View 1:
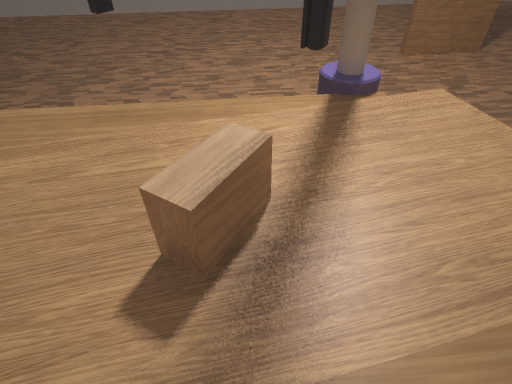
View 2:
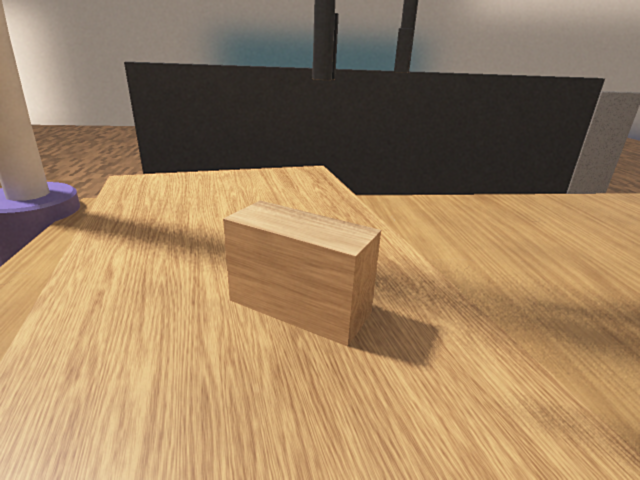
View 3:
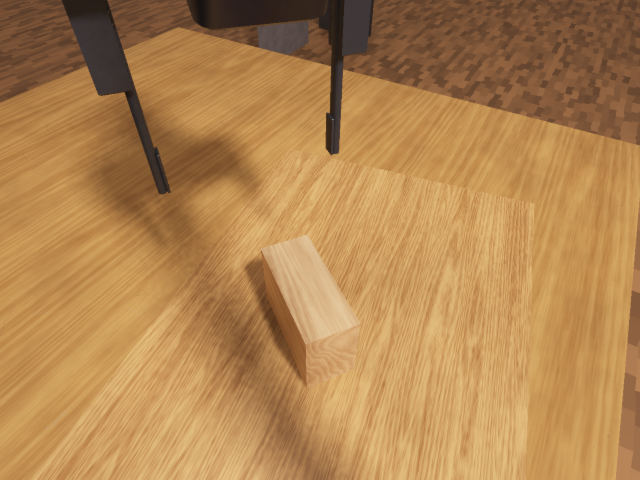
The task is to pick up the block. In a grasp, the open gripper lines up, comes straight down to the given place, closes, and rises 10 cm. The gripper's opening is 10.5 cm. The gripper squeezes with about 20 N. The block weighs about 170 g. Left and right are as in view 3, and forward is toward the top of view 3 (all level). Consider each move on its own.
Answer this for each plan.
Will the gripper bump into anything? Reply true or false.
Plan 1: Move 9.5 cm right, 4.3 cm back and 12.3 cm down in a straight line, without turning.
true
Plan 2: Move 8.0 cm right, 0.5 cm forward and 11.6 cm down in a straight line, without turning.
true
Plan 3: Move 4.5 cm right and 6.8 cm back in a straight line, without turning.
false
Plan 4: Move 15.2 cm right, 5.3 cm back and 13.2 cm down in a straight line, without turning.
true
